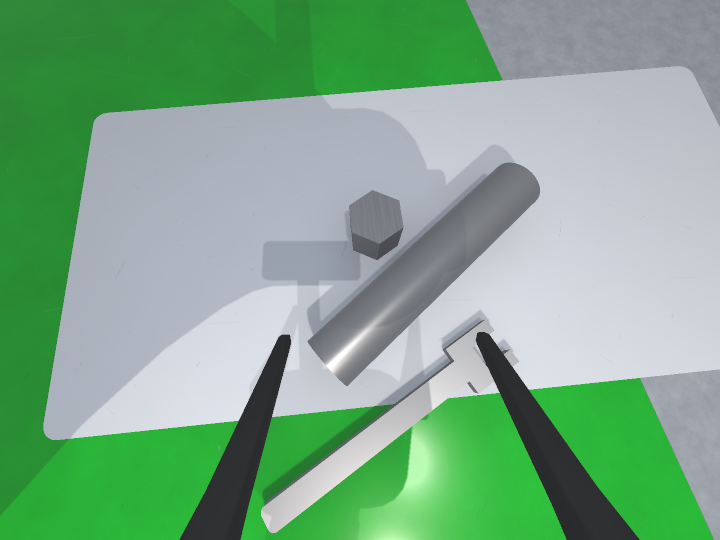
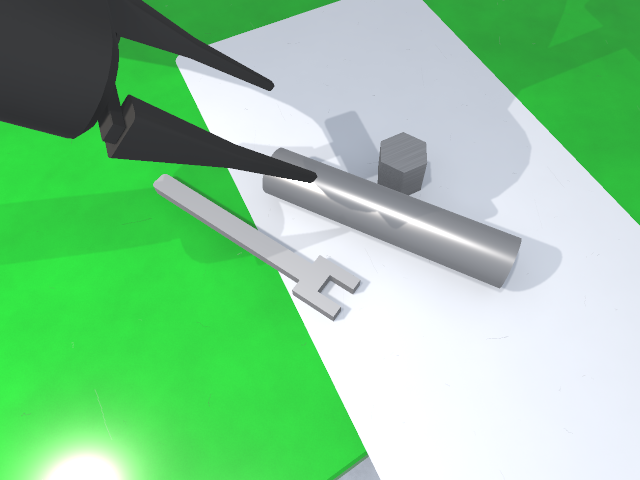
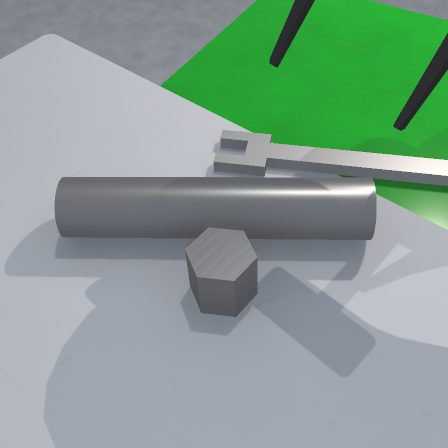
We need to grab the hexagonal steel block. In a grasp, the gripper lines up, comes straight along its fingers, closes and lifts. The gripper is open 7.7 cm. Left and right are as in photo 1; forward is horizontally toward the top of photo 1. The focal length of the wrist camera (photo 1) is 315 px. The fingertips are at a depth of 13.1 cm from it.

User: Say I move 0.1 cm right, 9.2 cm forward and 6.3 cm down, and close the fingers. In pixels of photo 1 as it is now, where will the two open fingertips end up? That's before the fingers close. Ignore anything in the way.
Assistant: (319, 208) and (431, 207)

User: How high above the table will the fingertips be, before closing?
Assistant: 2.9 cm

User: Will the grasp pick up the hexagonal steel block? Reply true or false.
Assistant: true

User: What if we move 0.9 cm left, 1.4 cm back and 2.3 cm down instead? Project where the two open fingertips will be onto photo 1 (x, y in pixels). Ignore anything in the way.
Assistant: (281, 373) and (444, 371)

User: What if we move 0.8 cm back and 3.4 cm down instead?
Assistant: (304, 359) and (454, 357)
